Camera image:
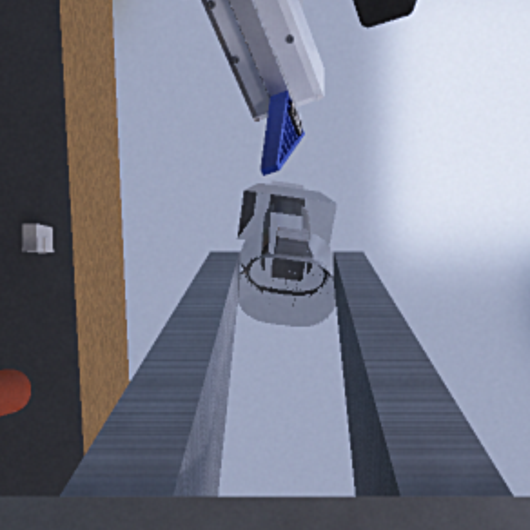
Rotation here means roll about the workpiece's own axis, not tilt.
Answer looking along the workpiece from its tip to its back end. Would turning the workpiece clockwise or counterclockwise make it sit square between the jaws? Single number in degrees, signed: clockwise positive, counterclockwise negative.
9
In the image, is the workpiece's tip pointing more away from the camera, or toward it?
Away
